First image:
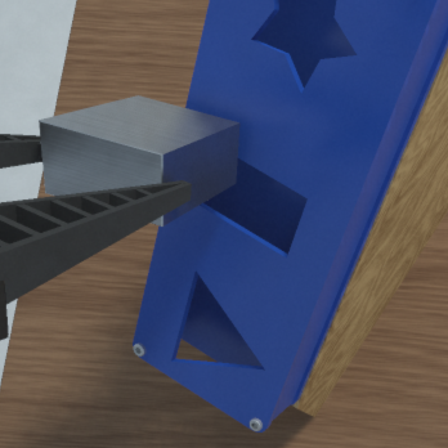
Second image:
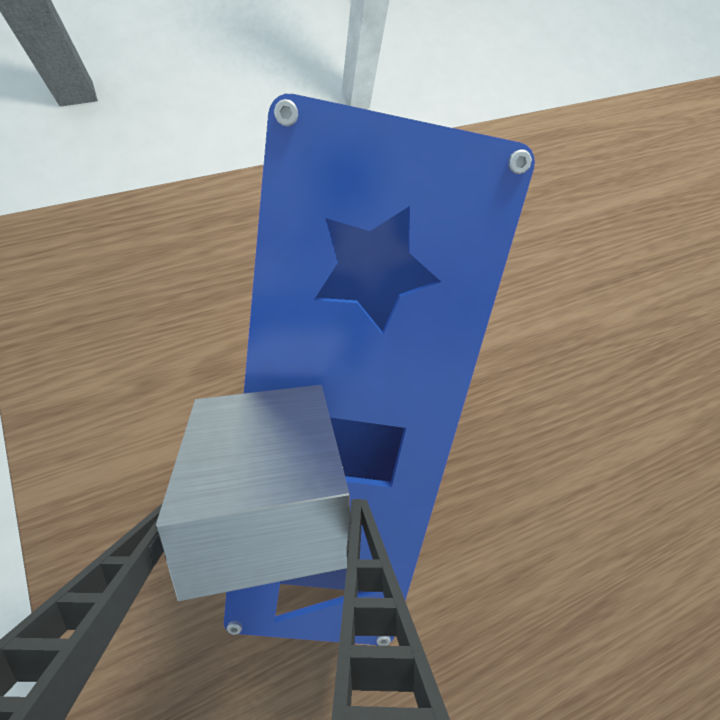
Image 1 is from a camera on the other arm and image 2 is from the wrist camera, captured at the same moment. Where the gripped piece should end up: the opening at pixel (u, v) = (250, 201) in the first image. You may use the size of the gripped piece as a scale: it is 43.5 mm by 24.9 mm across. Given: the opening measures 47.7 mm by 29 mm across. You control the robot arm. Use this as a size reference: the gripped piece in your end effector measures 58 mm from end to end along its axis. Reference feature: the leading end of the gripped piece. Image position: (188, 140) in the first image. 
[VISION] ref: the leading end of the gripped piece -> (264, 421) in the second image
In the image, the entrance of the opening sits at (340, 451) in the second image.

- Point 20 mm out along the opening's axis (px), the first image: (221, 211)
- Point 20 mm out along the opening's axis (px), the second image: (340, 483)
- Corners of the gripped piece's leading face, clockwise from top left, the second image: (195, 398), (321, 384), (325, 441), (207, 457)
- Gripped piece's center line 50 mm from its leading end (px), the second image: (263, 524)
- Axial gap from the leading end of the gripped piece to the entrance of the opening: 7 mm
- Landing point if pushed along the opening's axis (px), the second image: (267, 411)
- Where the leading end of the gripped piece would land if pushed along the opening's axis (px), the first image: (199, 138)
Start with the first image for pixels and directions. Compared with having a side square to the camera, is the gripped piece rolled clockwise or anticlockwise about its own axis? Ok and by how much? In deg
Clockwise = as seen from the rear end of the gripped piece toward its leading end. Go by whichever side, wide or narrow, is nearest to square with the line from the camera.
Clockwise, 32°
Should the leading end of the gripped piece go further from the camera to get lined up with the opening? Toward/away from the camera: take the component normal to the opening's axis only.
No
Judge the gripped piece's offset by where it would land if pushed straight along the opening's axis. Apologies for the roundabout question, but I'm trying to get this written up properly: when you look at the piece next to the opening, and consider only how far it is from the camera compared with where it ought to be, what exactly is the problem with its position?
It's too far from the camera
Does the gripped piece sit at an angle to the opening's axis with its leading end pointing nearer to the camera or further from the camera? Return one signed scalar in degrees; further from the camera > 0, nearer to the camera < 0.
+7
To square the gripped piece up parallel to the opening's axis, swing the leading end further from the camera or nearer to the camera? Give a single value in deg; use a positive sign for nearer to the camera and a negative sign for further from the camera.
+7
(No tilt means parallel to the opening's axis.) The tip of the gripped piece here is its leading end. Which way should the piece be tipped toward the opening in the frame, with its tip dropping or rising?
dropping
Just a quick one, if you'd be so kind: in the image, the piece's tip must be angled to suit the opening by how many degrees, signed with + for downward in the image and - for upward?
+6°
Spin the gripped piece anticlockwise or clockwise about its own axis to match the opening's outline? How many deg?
Clockwise, 12°
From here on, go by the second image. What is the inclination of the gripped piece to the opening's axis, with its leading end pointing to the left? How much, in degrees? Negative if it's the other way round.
+10
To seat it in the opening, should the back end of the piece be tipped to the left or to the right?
left
